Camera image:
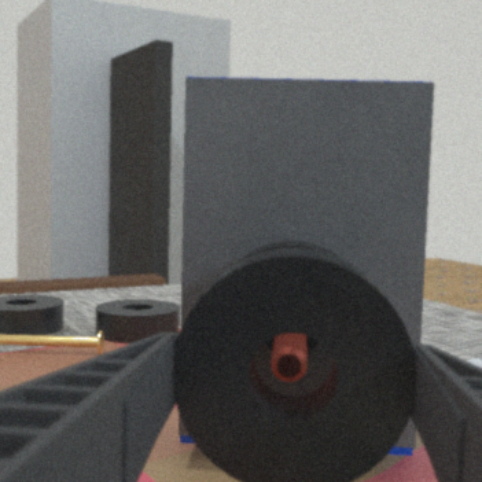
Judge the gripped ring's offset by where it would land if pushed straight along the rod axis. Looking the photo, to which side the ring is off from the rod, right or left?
Right

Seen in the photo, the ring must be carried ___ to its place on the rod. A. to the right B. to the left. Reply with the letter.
B

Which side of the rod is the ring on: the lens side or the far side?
the lens side
